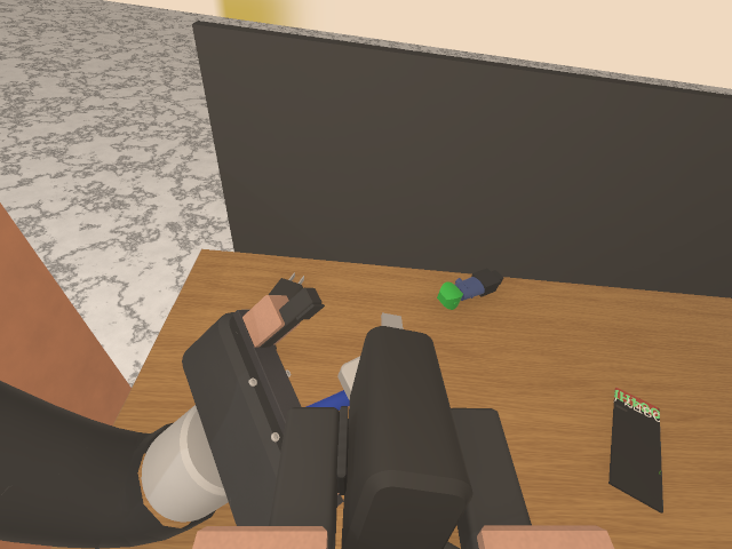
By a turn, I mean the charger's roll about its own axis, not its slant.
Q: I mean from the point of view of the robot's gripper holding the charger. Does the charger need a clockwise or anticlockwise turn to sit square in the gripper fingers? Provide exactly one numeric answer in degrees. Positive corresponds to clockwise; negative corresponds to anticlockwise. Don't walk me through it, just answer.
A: -11
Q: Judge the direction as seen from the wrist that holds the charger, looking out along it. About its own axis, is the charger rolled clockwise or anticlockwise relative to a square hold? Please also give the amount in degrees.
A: 11° clockwise
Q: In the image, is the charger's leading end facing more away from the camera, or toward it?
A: away
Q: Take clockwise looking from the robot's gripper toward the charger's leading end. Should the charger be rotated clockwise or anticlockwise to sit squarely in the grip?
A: anticlockwise
